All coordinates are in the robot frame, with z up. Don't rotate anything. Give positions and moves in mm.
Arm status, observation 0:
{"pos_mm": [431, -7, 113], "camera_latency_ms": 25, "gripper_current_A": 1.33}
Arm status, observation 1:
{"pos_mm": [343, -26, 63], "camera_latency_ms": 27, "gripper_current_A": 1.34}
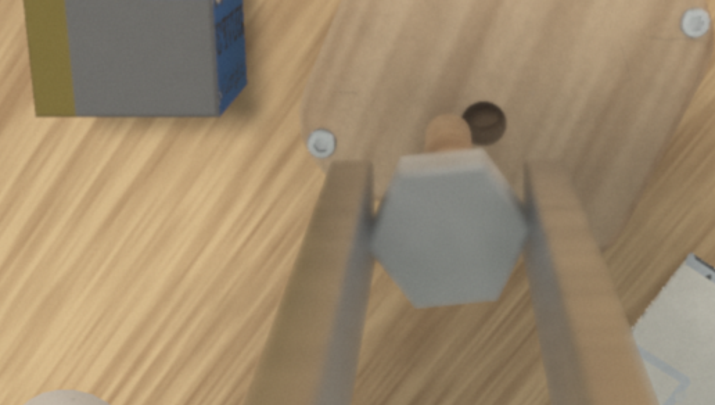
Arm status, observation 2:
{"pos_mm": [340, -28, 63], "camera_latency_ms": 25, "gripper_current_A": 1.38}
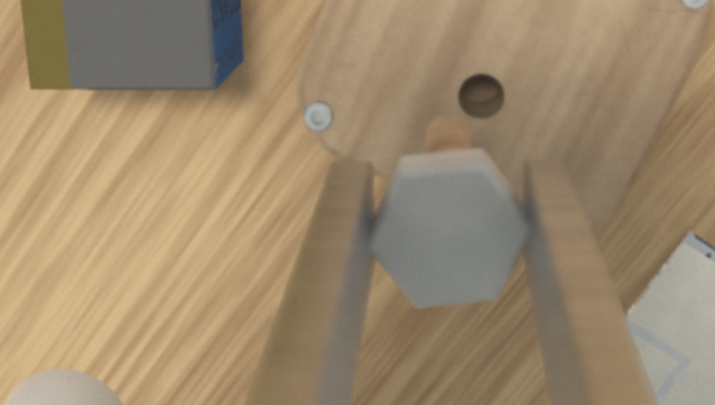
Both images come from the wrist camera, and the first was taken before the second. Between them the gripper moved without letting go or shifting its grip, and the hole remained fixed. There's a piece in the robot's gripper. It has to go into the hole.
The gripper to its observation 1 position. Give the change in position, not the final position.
[3, 2, 0]
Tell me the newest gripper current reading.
1.38 A
